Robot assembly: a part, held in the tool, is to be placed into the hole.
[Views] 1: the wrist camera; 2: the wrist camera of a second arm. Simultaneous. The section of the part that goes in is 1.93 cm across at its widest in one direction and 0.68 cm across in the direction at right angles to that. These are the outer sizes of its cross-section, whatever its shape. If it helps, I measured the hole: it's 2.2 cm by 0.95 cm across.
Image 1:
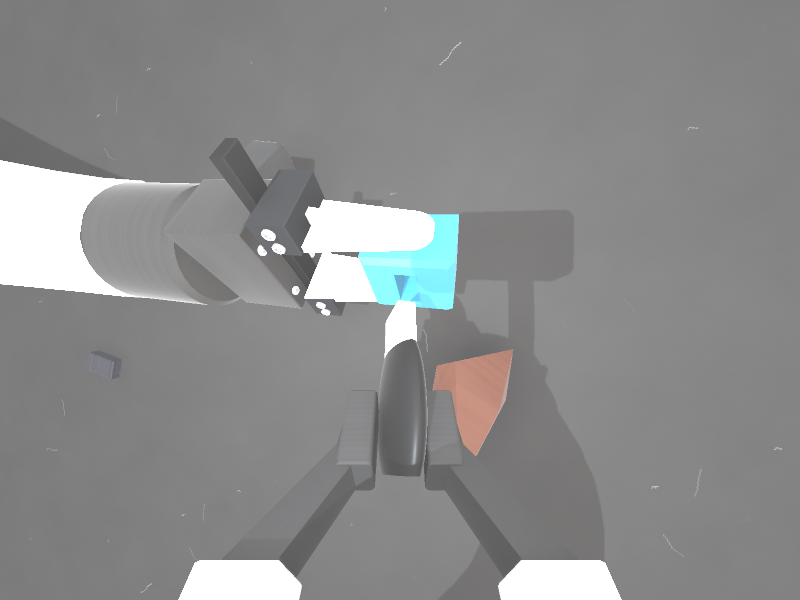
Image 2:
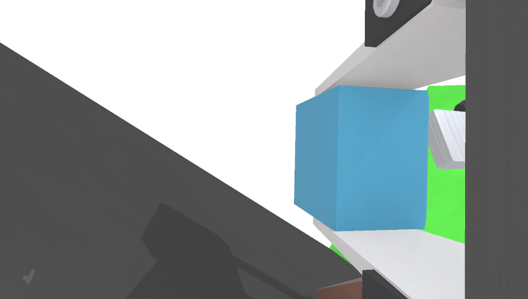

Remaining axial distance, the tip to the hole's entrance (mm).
15.5 mm
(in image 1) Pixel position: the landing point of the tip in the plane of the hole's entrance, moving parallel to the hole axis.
(405, 280)
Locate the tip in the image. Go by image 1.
(399, 312)
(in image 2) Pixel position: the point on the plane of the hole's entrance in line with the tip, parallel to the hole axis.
(393, 137)
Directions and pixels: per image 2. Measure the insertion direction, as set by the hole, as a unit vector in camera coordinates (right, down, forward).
[-0.98, -0.02, -0.18]
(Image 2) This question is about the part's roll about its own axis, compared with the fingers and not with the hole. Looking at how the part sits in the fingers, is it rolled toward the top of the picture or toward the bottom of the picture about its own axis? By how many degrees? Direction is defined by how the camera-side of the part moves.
up, 17°
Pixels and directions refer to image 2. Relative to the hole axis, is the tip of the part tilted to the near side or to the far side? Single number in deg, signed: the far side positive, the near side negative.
-10
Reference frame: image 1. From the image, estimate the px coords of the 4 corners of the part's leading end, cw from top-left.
(398, 300), (414, 302), (400, 322), (386, 320)
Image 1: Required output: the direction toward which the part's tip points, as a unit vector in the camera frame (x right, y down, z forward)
[0.00, -0.86, 0.51]
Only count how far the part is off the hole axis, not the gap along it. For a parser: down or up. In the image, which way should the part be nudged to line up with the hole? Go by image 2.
down
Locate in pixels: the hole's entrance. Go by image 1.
(407, 290)
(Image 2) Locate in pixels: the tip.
(434, 138)
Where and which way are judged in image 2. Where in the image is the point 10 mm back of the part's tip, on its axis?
(456, 139)
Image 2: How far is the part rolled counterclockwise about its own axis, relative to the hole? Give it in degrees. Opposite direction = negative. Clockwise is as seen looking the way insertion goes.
-25
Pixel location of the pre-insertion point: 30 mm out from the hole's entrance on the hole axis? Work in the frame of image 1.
(395, 352)
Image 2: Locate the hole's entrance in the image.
(393, 161)
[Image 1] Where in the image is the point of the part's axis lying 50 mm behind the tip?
(399, 452)
